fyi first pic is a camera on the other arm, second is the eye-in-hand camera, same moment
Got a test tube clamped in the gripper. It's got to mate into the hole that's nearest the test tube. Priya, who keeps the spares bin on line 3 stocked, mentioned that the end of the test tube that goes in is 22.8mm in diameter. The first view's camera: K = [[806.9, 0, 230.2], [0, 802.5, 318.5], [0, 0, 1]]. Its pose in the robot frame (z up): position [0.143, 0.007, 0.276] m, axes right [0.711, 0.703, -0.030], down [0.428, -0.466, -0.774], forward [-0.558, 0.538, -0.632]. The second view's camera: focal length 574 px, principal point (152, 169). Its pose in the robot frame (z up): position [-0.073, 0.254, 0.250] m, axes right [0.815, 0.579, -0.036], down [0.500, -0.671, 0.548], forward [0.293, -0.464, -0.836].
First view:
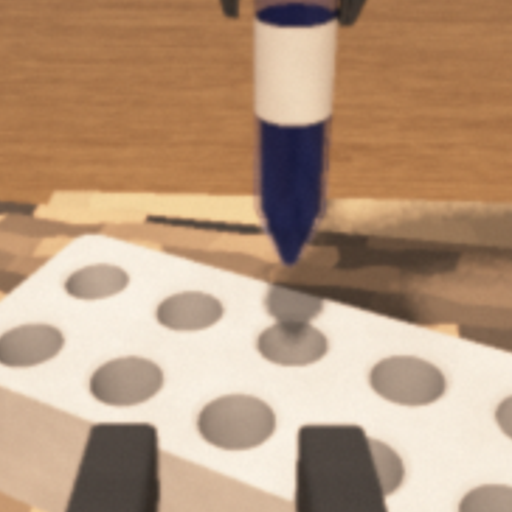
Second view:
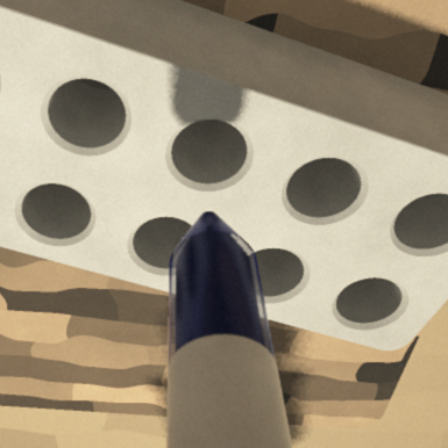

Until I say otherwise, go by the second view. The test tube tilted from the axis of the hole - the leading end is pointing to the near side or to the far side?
far side

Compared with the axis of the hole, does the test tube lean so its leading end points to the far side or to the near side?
far side

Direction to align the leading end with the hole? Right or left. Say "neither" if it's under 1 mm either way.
right
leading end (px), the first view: (289, 262)
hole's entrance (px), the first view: (292, 339)
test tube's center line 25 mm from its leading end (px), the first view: (290, 196)
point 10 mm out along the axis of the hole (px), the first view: (293, 318)
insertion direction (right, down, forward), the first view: [0.03, 0.77, 0.63]
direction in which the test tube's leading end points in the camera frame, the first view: [0.02, 0.79, 0.61]
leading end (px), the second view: (208, 219)
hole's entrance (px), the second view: (209, 155)
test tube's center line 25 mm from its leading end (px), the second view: (213, 277)
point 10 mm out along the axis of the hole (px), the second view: (210, 171)
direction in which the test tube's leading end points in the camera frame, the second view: [0.03, -0.52, 0.85]
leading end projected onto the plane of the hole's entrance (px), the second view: (204, 156)
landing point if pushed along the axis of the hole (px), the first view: (287, 339)
